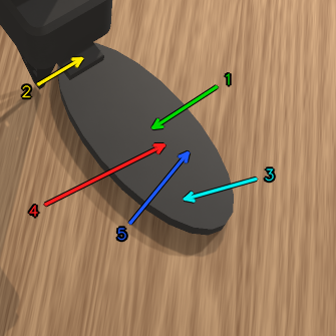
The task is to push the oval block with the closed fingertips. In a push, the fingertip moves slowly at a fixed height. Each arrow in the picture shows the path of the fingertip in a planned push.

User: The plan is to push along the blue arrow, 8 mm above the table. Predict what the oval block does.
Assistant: It slides, and turns counterclockwise by about 30° (seen from above).
